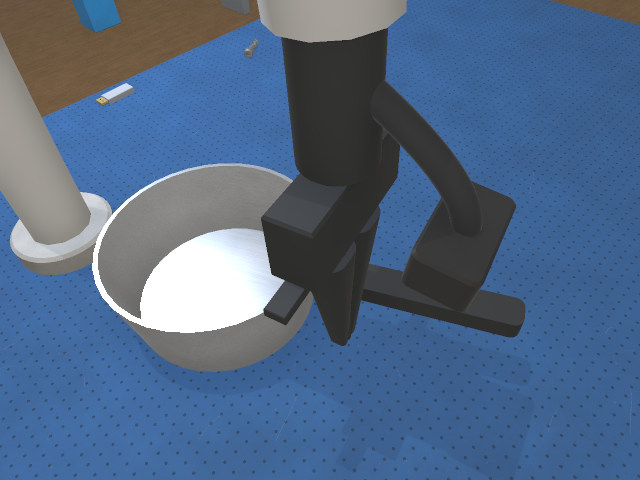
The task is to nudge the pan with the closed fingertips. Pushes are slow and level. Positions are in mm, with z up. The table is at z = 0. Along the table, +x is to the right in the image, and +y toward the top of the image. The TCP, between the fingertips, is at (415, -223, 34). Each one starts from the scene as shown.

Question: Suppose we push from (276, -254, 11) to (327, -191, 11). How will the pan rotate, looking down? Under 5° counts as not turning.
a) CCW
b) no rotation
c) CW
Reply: a

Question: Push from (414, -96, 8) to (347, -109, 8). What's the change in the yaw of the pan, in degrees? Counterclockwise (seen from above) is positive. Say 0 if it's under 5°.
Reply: 20

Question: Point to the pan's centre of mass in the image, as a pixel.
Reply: (229, 274)
